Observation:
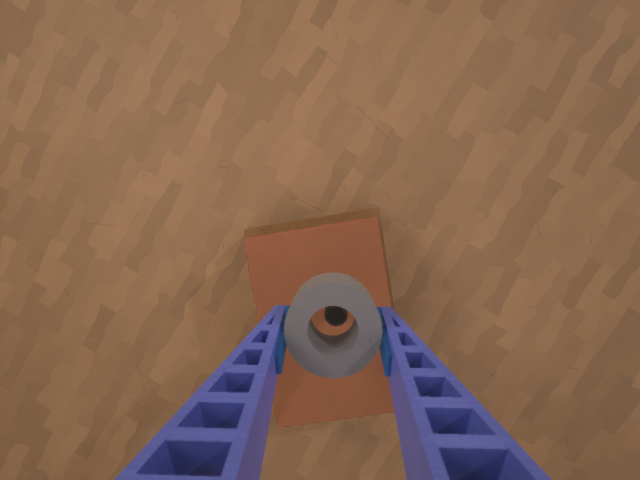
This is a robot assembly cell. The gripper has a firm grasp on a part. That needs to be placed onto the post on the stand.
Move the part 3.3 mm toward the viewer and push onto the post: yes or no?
No. That move goes the wrong way. Shift the part 3.3 mm away from the viewer. Then push it straight on.

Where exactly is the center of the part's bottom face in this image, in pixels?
[332, 314]

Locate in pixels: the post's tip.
[336, 315]

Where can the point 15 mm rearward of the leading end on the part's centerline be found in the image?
[332, 326]

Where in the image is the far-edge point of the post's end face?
[336, 324]

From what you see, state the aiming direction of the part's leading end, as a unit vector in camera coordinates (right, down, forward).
[0.03, -0.07, 1.00]

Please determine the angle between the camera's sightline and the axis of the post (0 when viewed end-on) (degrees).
19°

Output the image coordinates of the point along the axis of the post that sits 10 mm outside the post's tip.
[336, 323]

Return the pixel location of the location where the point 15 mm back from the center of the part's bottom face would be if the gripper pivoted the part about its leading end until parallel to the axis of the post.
[333, 326]

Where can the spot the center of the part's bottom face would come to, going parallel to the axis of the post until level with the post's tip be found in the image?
[332, 309]
